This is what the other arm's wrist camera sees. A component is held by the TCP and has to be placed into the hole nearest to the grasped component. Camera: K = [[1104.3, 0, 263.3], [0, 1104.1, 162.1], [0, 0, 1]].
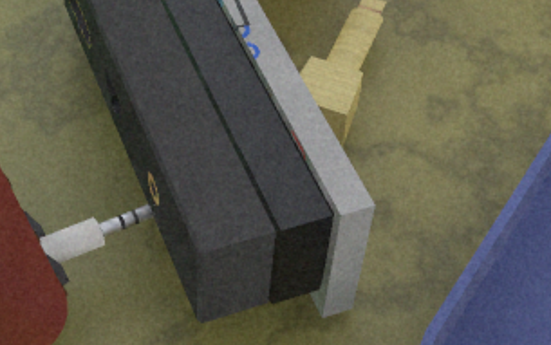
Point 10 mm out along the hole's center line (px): x=112, y=200
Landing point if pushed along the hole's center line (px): x=153, y=209
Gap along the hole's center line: 0.3 mm
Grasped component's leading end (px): x=152, y=210
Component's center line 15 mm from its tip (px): x=94, y=233
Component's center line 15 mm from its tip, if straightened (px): x=91, y=227
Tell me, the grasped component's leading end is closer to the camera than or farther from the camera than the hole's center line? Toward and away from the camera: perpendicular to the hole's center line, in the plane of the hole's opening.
Farther
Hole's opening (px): x=153, y=188
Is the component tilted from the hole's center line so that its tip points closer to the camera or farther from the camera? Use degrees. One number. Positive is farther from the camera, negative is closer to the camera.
4.0
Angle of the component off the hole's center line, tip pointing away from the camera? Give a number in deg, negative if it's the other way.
4.0
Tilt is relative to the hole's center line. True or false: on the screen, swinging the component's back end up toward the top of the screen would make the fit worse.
False
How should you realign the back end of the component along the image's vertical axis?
Tilt it up
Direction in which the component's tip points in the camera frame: [0.87, -0.34, 0.34]
